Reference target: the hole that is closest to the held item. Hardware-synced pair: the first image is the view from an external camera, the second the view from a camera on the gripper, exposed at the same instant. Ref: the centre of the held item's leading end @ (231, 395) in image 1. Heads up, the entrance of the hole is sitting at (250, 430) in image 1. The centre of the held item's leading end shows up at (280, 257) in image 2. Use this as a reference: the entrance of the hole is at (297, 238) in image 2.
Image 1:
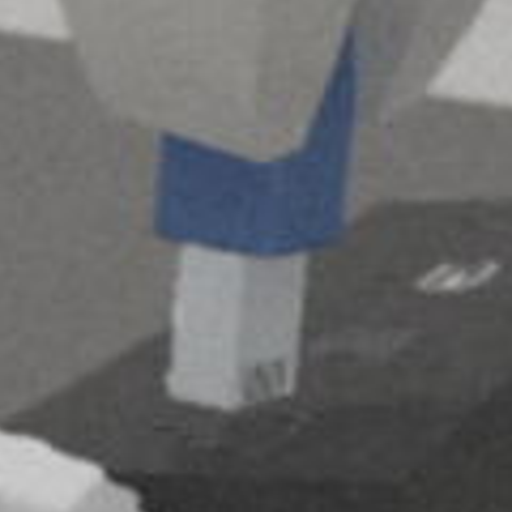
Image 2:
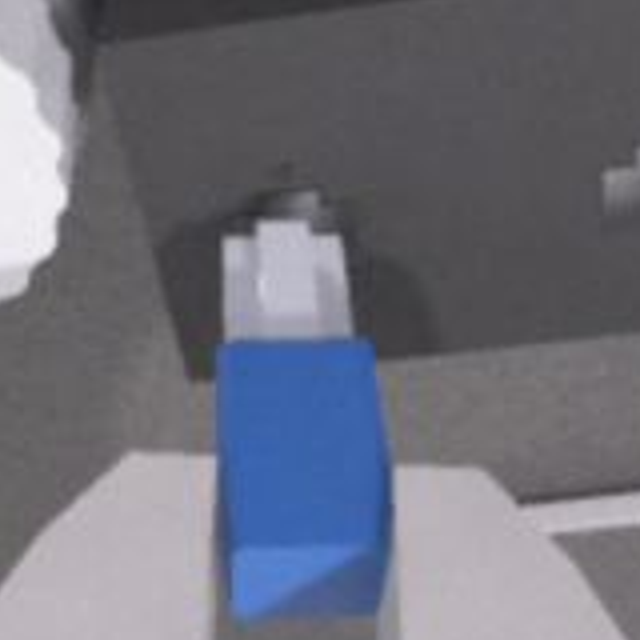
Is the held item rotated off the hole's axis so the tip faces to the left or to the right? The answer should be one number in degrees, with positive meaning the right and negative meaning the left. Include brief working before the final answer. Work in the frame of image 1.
Tip at (231, 395)
20 mm back along its center line: (251, 186)
If it were straight, that would be at (217, 185)
The difference has a component of 34.7 px to the right
At about 10.91 px/mm, that's 34.7 / 10.91 = 3.2 mm
Its rear end leans asin(3.2 / 20) = 9° that way, so its tip points to the left
Answer: -9
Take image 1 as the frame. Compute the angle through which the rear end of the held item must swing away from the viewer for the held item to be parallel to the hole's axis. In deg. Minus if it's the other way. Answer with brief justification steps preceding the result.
If it were straight, the held item would be seen about 77° from end-on
It's seen about 75° from end-on
Its rear end leans 77 - 75 = 2° toward the viewer, so its tip points away from the viewer
Answer: +2
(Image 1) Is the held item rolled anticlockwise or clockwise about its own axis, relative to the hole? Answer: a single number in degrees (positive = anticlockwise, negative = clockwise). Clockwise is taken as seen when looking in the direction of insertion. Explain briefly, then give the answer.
Across its tip, its midline runs from (192, 385) to (272, 405)
Matched to the hole, that would run from (188, 387) to (276, 403)
So it's rolled about 11° clockwise
Answer: -11
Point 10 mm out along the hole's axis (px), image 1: (243, 328)
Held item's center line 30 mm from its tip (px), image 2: (303, 524)
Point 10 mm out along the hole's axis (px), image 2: (298, 303)
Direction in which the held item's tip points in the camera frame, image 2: [-0.03, -0.68, 0.74]
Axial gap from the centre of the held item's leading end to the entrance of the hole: 3.9 mm
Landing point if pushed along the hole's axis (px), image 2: (280, 233)
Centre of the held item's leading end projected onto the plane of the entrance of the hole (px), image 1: (234, 435)
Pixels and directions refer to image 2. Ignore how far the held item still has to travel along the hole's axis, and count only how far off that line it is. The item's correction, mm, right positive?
1.8 mm
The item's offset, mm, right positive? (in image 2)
-1.8 mm
